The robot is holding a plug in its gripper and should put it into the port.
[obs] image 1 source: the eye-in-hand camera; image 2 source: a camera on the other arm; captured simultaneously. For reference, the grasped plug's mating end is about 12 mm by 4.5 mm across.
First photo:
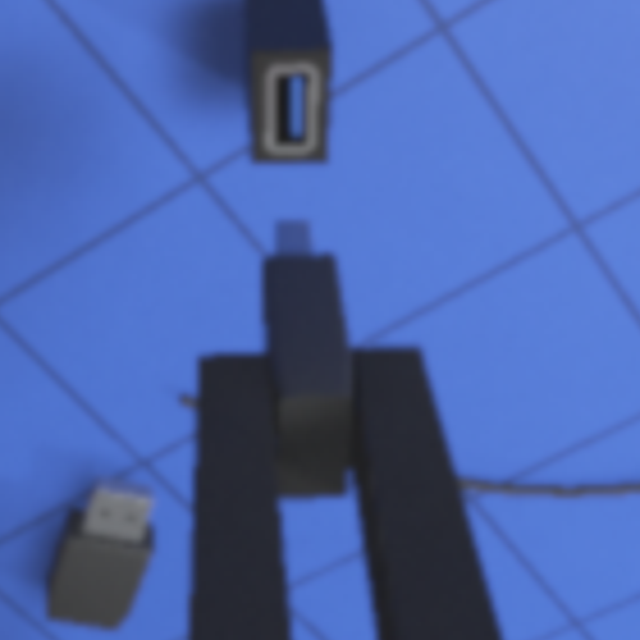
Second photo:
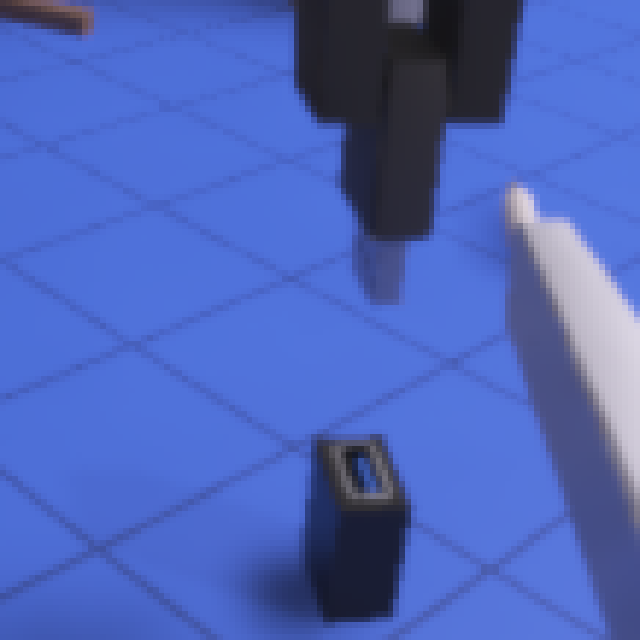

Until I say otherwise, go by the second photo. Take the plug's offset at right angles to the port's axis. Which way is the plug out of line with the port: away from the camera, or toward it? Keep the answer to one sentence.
It is out of line toward the camera.

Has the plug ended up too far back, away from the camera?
No

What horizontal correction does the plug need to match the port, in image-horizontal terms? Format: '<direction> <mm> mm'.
right 1.5 mm
